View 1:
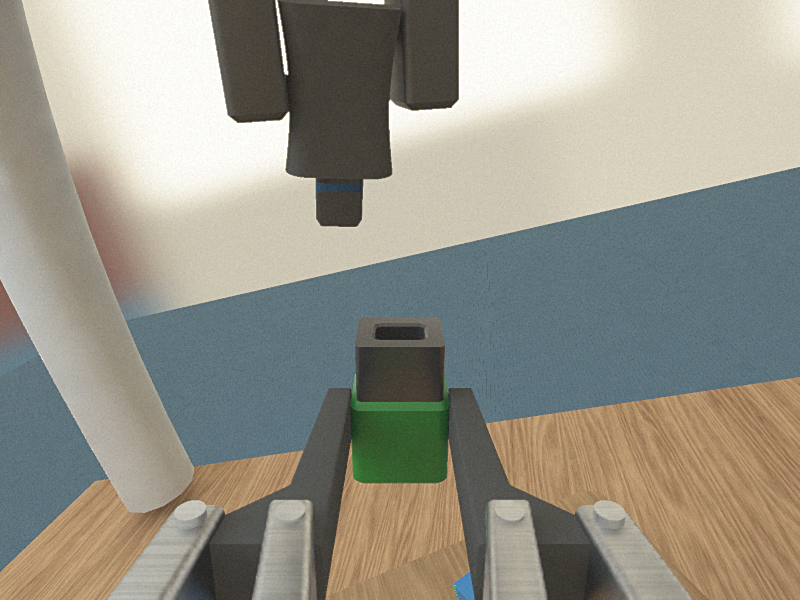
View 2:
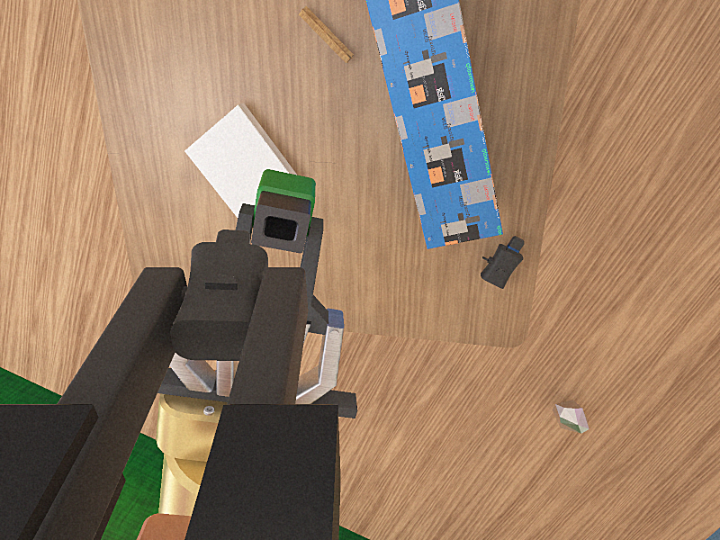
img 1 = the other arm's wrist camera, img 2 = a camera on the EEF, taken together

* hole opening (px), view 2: x=280, y=229
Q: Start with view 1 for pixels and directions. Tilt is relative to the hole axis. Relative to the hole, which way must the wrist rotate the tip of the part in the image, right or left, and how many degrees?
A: Right, 3 degrees
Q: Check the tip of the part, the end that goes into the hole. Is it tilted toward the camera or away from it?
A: Away from it
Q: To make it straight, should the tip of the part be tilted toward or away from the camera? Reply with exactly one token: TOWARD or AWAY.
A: TOWARD
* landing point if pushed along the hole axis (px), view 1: x=343, y=321
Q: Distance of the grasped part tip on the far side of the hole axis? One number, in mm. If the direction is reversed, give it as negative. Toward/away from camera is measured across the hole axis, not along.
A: 7.0
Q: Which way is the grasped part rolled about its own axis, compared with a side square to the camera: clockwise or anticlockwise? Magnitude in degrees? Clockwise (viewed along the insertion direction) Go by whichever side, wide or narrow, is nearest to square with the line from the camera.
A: anticlockwise, 1 deg
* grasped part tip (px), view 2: x=234, y=237
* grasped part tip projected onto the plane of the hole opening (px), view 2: x=245, y=207
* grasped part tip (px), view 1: x=339, y=221
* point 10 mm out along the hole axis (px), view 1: x=399, y=290
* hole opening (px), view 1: x=399, y=331
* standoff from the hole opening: 24.5 mm
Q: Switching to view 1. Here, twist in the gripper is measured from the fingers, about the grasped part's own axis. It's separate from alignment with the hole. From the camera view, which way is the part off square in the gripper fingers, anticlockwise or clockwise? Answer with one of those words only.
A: clockwise
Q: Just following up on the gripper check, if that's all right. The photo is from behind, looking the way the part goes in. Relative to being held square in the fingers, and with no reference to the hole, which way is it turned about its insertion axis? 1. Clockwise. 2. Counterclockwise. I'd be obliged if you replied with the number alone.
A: 1
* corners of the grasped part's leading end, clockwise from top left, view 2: x=220, y=229, x=248, y=230, x=248, y=245, x=221, y=243
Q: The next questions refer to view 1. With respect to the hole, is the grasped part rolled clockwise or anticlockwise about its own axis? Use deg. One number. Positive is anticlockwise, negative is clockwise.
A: 7
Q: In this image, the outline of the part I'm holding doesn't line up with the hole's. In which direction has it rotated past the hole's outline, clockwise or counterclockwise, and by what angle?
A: Counterclockwise, 7°.
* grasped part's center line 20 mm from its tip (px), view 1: x=339, y=131
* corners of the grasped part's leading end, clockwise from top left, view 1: x=320, y=215, x=357, y=216, x=358, y=226, x=320, y=226
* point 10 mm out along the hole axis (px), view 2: x=278, y=241
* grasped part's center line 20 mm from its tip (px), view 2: x=227, y=279
